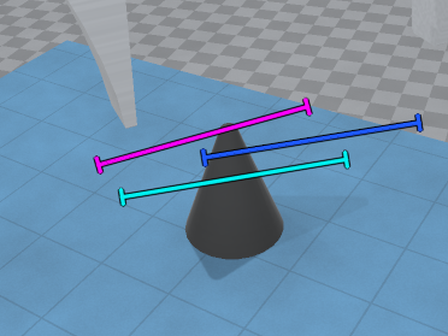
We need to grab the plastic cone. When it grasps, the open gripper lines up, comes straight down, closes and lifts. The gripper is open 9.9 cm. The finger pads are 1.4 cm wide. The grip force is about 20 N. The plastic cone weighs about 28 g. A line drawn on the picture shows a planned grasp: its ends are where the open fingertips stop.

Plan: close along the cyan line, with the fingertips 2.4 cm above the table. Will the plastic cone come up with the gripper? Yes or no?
Yes
